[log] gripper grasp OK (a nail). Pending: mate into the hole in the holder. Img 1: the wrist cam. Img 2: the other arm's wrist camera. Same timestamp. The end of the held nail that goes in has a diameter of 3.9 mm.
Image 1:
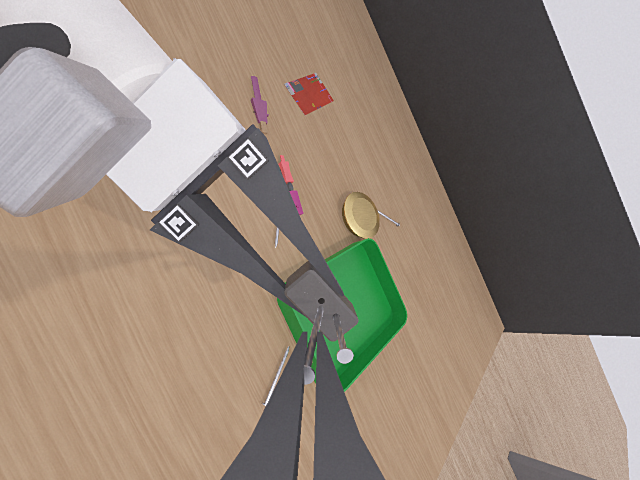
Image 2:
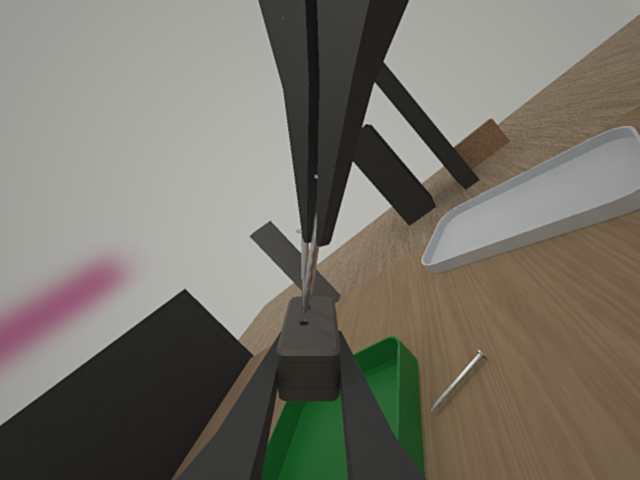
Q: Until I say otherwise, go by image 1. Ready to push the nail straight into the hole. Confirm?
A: No. Tilt the nail's tail end 10 degrees right, pivoting on its leading end. Then slide it straight in.

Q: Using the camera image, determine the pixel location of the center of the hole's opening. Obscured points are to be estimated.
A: x=321, y=301

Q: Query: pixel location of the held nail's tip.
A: x=321, y=305

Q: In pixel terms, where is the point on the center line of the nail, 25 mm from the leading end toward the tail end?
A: x=316, y=326

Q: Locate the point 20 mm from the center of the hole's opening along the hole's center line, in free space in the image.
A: x=323, y=316

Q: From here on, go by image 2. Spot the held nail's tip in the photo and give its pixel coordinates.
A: x=304, y=313

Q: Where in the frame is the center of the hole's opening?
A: x=304, y=322

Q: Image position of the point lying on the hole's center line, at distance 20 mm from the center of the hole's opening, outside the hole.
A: x=303, y=281

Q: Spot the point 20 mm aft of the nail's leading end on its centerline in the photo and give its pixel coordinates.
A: x=310, y=274

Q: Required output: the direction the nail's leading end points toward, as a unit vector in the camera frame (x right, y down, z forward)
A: [-0.14, 0.94, 0.31]

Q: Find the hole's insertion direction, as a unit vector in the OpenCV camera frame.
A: [0.00, 0.98, 0.22]

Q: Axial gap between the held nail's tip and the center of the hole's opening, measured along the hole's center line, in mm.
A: 5 mm

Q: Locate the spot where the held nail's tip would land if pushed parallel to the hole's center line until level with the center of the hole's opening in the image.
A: x=304, y=322

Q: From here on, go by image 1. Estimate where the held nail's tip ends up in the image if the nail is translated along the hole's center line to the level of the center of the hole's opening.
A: x=321, y=301
